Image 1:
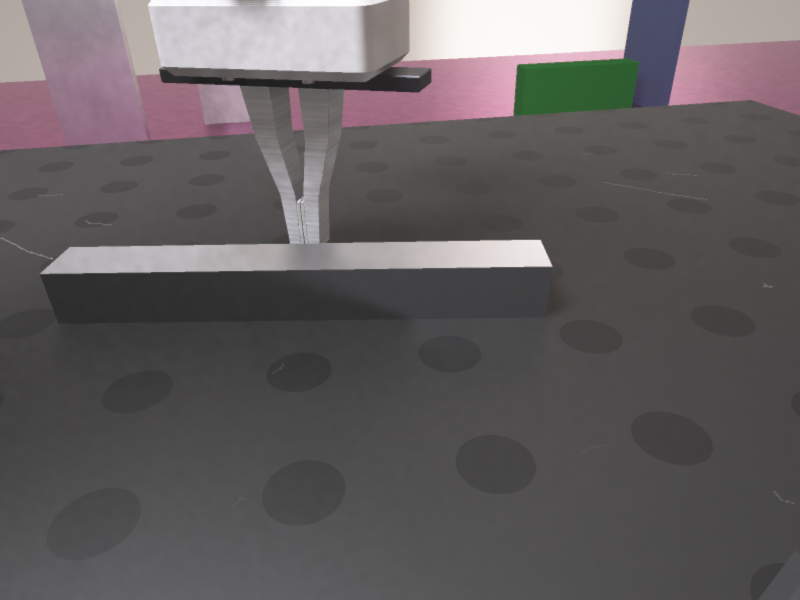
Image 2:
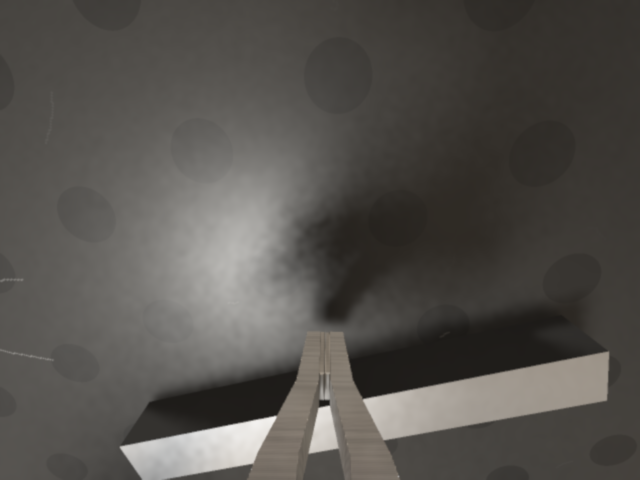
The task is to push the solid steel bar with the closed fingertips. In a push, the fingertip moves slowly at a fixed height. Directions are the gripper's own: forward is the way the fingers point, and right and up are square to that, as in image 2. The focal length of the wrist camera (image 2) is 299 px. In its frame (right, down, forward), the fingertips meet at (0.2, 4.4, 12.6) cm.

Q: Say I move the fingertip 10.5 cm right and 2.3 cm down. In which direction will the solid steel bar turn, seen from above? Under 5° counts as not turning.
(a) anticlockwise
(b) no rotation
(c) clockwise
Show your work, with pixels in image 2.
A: The push goes from (325, 343) to (561, 390).
In image 2, it goes mostly right.
The center of mass is at (347, 401).
The push's line passes above the center of mass.
Pushing right, above the center of mass, turns it clockwise.
Answer: c

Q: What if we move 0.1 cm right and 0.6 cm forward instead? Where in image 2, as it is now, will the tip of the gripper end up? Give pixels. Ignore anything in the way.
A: (327, 334)

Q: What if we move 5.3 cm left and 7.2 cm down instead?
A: (220, 460)

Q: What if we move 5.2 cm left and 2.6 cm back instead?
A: (172, 390)

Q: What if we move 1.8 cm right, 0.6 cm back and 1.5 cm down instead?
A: (366, 384)
